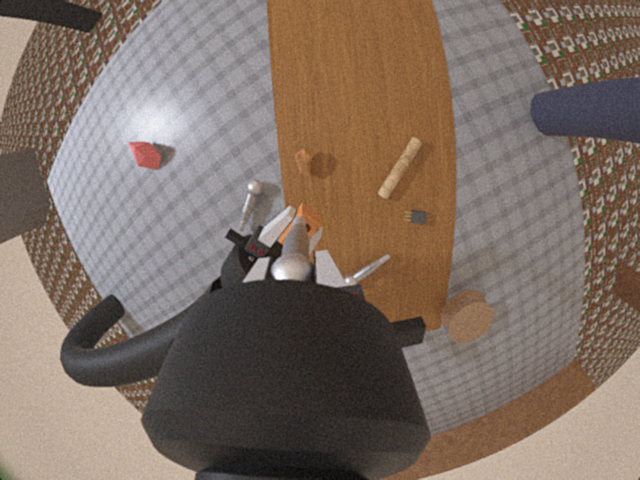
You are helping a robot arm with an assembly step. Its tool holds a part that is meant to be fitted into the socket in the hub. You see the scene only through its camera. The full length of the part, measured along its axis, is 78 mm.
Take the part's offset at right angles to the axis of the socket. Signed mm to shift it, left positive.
-4 mm
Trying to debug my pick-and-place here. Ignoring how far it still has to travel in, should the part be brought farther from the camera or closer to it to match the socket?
Farther
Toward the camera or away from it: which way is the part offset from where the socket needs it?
Toward
